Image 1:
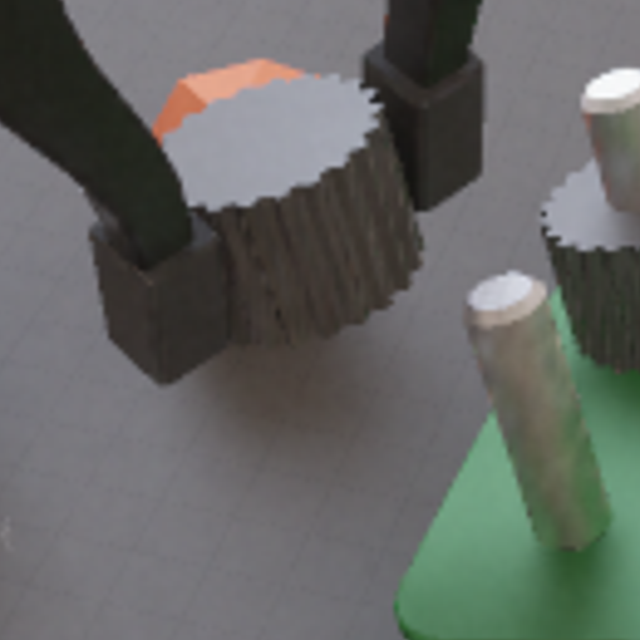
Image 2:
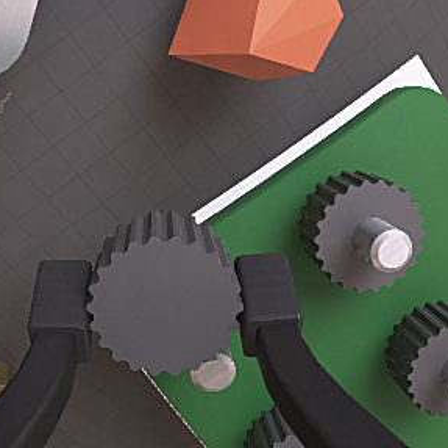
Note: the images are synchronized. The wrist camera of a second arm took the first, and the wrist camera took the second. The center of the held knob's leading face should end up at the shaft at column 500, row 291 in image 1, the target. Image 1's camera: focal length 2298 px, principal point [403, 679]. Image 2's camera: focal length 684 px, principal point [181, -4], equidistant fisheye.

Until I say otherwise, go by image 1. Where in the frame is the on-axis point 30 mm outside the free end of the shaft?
[413, 15]
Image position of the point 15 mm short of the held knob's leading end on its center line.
[266, 154]
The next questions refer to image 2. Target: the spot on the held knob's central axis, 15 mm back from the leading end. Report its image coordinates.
[164, 304]
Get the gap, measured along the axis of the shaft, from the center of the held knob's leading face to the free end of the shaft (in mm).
0.9 mm
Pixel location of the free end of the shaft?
[213, 374]
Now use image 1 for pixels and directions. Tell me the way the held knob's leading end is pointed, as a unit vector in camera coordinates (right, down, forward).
[0.26, 0.71, 0.65]
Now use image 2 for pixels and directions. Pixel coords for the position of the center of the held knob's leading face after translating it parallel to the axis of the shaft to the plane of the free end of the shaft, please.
[163, 273]
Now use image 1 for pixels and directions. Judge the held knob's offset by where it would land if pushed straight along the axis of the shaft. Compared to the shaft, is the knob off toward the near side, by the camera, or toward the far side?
Toward the far side, 14.7 mm.
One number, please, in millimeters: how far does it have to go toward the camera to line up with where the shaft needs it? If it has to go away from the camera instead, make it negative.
+14.7 mm
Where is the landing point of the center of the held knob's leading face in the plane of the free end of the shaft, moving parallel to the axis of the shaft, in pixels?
[312, 285]
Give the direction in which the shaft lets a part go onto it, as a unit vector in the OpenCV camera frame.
[0.29, 0.74, 0.60]
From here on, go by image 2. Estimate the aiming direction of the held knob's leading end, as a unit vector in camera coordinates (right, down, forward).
[-0.04, 0.06, 1.00]
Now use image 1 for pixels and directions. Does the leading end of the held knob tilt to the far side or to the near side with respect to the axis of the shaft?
far side
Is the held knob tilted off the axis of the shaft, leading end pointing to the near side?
no
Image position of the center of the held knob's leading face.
[310, 278]
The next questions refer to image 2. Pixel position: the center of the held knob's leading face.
[163, 274]
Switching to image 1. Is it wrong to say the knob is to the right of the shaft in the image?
Yes
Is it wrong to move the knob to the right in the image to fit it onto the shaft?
No
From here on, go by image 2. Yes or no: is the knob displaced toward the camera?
Yes
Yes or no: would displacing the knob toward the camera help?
No
